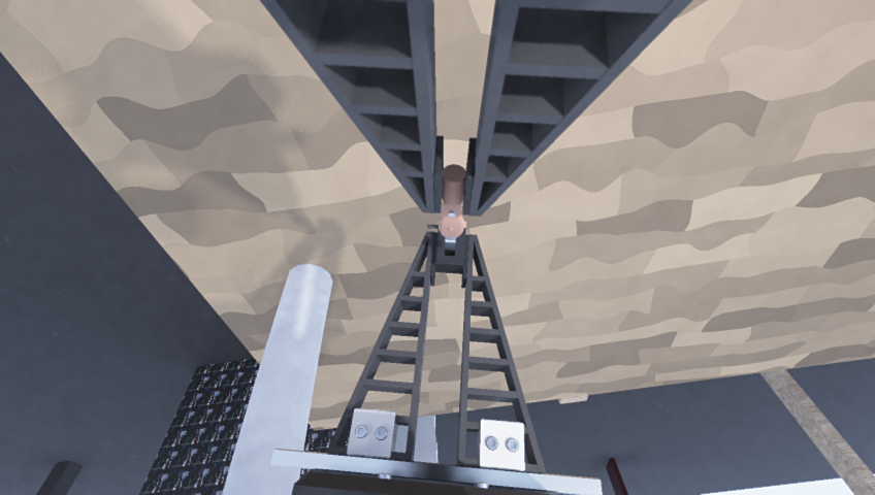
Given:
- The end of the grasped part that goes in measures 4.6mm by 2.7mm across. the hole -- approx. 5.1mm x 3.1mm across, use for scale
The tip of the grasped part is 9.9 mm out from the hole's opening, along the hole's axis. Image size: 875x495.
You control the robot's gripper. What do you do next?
It's lined up and straight, so slide it straight in.

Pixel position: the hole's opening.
(449, 252)

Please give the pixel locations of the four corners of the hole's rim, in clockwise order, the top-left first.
(444, 249), (455, 250), (454, 256), (444, 255)

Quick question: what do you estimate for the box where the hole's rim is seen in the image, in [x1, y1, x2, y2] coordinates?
[444, 249, 455, 256]

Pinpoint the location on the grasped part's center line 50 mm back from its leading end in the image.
(452, 197)

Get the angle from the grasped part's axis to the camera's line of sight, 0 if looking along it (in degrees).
20°

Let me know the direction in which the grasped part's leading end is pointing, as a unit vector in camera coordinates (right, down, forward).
[0.01, 0.33, 0.94]

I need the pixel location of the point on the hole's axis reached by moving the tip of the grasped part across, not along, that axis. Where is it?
(450, 246)

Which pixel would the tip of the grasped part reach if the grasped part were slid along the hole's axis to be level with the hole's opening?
(449, 252)
